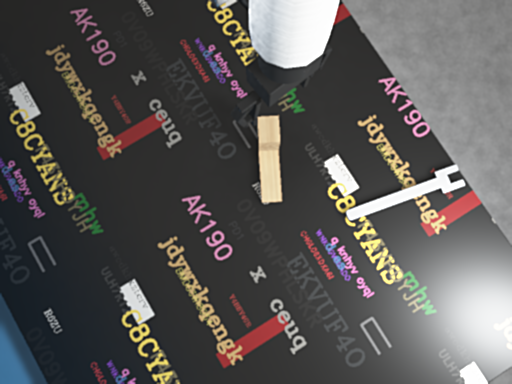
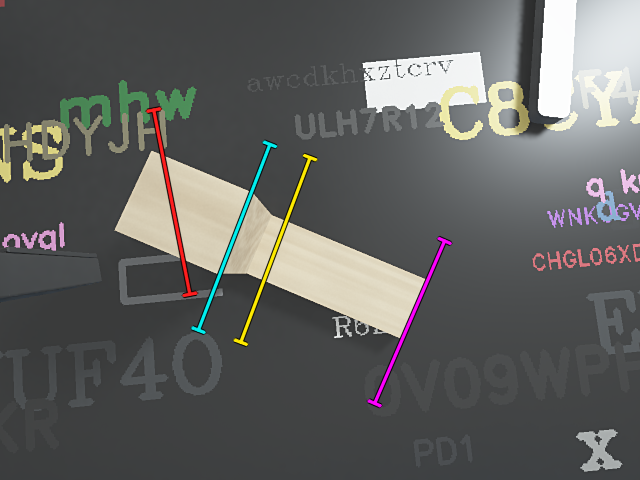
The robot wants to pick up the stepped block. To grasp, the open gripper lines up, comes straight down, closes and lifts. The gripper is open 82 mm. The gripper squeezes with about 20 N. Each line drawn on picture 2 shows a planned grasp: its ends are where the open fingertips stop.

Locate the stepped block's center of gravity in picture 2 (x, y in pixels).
(243, 237)

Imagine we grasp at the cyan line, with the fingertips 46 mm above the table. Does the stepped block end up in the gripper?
Yes
